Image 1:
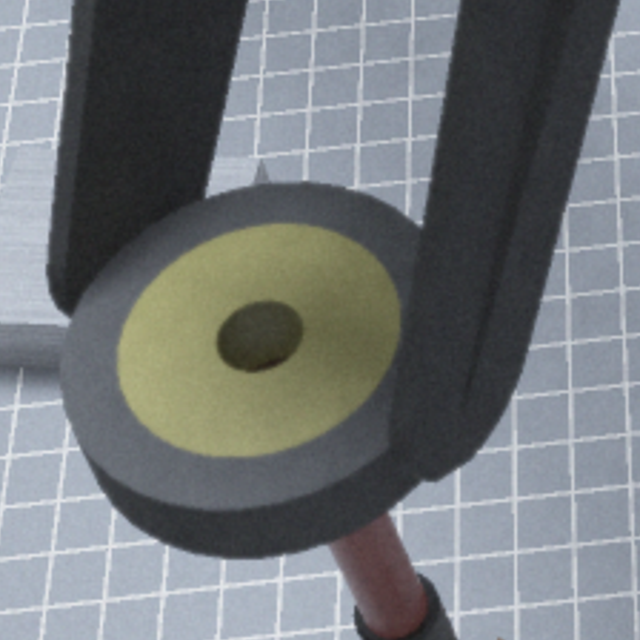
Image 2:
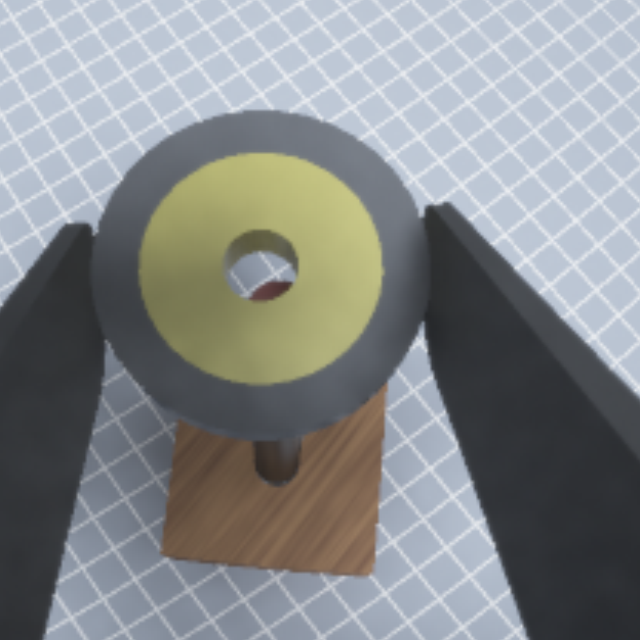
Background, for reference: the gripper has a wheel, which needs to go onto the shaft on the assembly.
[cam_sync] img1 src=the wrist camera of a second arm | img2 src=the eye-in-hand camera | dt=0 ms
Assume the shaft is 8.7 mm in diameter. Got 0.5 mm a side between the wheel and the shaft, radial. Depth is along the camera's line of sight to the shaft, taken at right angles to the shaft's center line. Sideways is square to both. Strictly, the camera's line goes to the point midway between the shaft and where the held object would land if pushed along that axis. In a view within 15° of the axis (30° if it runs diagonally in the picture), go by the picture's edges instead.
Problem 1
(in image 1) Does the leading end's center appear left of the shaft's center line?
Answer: Yes

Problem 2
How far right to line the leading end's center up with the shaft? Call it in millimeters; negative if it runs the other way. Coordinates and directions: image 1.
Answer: 1.4

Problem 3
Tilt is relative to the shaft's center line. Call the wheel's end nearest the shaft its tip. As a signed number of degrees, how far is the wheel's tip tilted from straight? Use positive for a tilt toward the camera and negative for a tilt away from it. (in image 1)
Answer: +2°

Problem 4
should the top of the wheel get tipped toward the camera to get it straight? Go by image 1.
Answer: yes

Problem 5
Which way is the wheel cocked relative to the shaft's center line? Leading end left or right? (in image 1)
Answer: Left

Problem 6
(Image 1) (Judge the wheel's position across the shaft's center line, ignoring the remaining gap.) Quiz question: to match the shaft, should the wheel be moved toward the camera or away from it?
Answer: Away from it
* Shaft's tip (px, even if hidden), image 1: (283, 371)
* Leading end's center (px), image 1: (280, 392)
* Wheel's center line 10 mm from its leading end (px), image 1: (261, 341)
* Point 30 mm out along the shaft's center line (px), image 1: (214, 223)
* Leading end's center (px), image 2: (261, 285)
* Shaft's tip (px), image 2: (279, 309)
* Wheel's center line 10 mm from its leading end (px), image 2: (260, 267)
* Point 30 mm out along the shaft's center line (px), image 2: (279, 233)
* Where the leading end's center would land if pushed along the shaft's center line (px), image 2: (261, 288)
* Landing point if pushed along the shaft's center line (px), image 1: (283, 399)

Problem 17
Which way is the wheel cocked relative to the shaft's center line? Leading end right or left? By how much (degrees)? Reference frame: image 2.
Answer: 0 degrees

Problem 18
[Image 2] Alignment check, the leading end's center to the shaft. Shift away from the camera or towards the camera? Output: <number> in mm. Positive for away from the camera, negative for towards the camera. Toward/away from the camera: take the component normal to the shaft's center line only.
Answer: -3.0

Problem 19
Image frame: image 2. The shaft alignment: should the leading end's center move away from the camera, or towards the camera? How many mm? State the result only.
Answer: 3.0 mm towards
